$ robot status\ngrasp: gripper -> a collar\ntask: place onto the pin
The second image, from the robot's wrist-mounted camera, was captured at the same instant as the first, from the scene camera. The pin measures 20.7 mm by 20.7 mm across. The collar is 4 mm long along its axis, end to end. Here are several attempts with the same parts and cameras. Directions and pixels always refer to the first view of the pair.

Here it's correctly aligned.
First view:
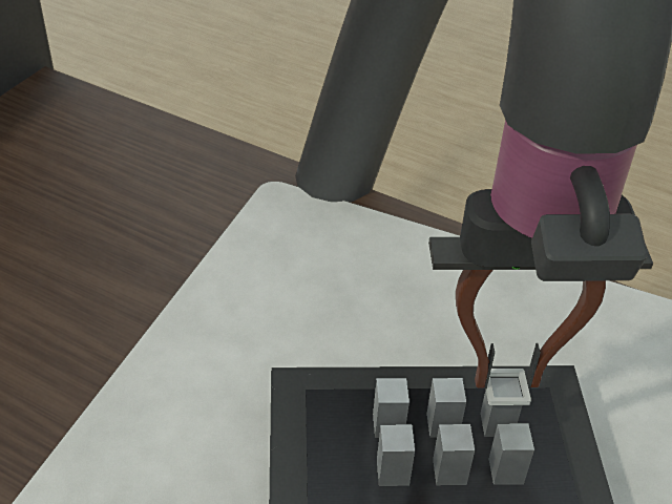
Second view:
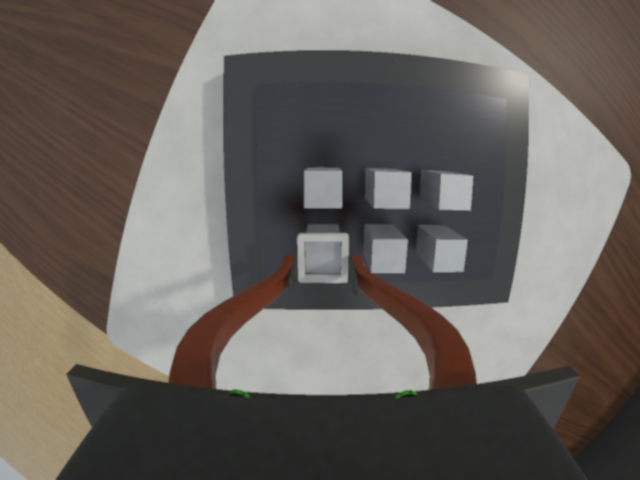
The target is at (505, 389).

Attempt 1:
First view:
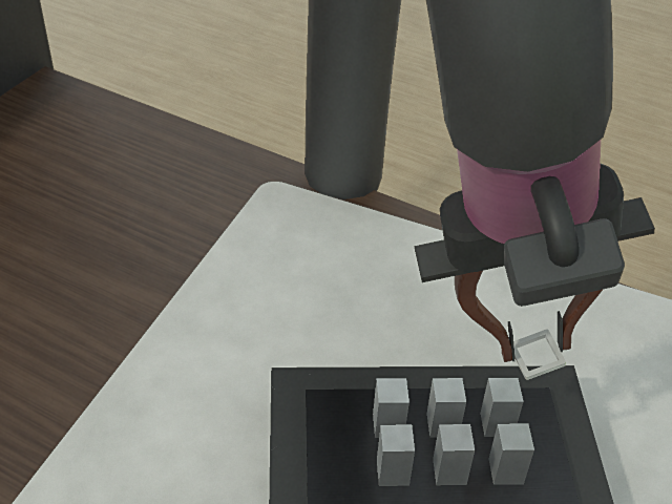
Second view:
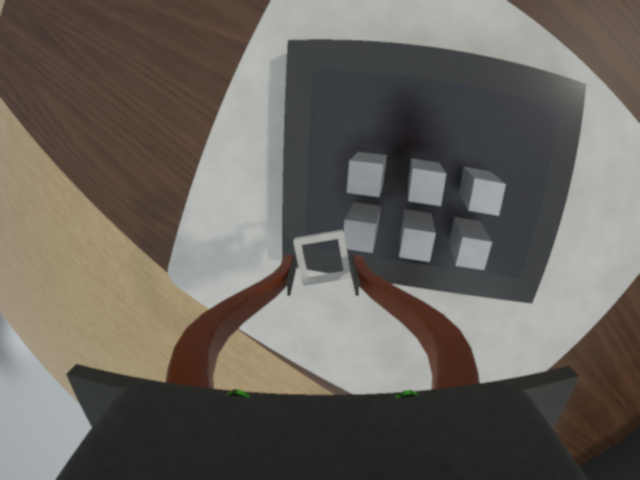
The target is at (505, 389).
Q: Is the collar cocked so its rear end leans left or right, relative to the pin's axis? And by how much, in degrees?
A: left, 8.9°
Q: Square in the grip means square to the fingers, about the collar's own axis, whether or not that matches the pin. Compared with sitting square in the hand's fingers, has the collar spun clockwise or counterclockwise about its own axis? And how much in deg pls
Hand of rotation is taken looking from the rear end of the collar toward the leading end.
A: counterclockwise, 10.1°
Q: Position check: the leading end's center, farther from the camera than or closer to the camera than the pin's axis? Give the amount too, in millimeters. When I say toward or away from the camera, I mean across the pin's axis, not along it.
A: farther, 8 mm
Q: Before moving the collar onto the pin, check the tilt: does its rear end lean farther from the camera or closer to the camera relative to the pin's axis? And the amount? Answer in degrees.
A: closer, 13.5°
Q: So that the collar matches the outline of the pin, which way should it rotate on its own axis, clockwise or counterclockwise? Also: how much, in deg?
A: clockwise, 14.3°
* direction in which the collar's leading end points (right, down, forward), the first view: [0.19, 0.59, 0.78]

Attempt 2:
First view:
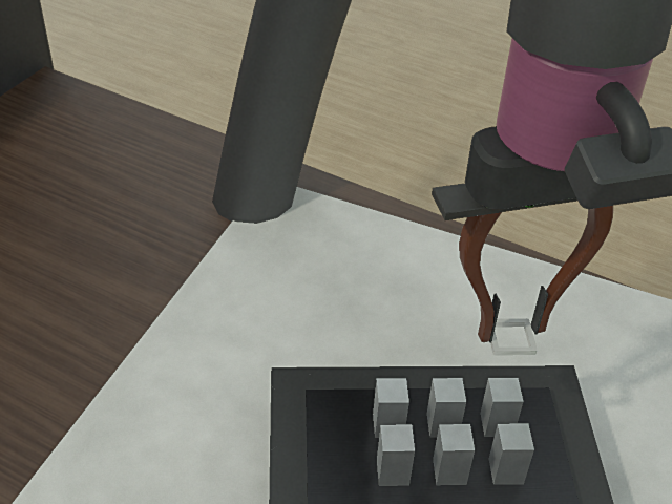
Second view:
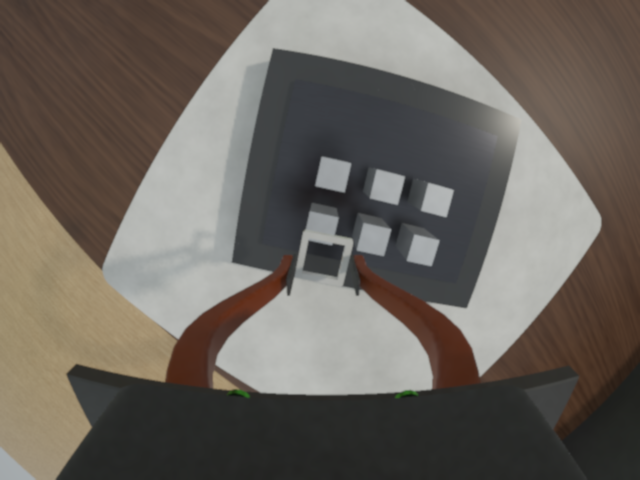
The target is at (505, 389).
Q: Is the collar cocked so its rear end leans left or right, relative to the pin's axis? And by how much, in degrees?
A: 0.0°
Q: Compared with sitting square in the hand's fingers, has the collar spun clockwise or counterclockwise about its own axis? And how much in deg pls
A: clockwise, 11.6°
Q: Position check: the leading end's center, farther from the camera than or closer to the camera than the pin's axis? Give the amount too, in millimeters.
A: farther, 4 mm
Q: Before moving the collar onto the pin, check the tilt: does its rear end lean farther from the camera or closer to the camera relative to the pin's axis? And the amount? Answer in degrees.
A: 0.0°
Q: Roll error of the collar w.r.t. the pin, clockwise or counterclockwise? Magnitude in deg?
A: counterclockwise, 0.7°
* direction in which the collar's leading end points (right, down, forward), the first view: [-0.03, 0.73, 0.69]

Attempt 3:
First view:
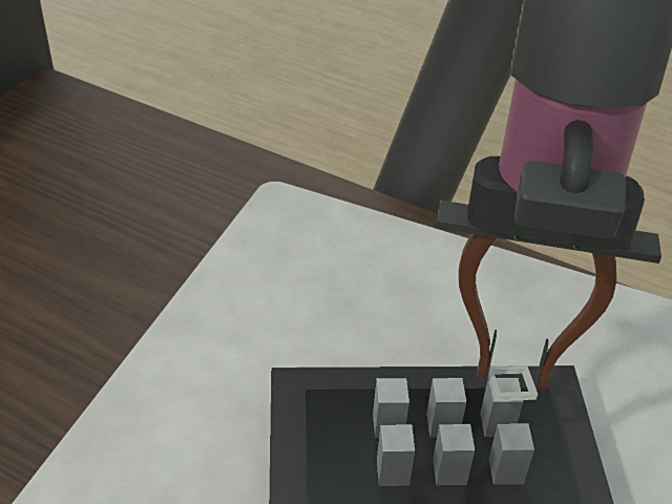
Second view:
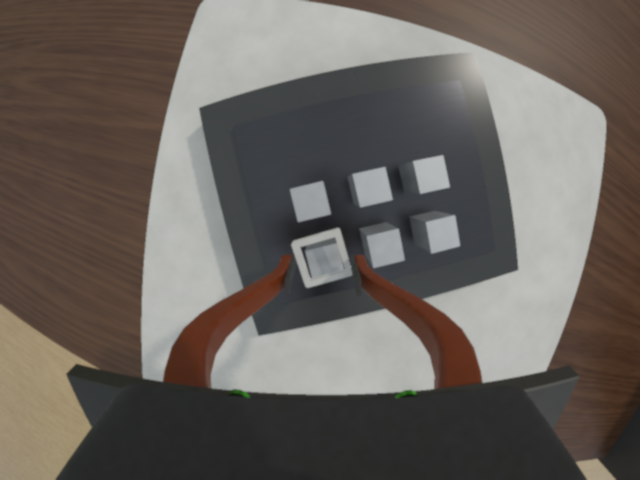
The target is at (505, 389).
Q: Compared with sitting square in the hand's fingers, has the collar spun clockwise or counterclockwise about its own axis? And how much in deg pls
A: counterclockwise, 16.7°
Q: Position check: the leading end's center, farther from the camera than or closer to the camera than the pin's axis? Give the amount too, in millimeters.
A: closer, 6 mm
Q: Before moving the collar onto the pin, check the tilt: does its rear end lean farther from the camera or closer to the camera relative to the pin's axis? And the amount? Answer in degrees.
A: farther, 6.3°
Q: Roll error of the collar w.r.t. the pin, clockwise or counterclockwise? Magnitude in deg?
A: counterclockwise, 3.2°
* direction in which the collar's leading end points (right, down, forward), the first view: [-0.05, 0.80, 0.60]
